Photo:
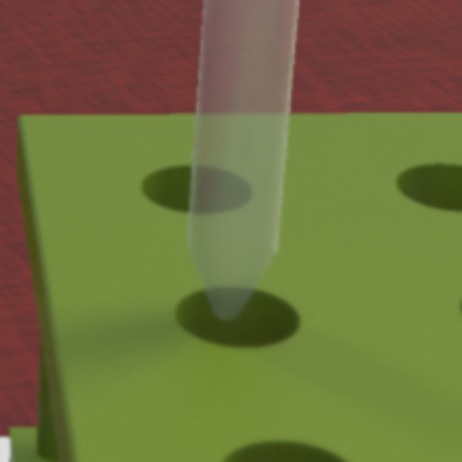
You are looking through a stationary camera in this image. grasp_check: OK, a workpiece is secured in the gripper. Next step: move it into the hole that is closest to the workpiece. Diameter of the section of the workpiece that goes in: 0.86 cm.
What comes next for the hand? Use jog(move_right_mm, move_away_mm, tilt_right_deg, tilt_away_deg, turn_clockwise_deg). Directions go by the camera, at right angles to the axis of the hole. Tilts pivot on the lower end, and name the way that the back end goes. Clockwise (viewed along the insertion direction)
jog(1.0, 0.1, 0, 0, 0)
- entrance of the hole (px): (237, 316)
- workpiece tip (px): (226, 314)
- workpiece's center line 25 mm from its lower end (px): (245, 79)
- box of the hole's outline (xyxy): [174, 286, 300, 347]
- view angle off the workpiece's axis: 61°
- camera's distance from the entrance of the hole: 20.9 cm
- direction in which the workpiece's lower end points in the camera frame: [-0.01, 0.89, 0.45]
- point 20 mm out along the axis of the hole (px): (252, 130)
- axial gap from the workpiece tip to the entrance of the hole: 0.2 mm
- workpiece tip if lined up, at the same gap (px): (237, 315)
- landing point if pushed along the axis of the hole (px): (226, 316)
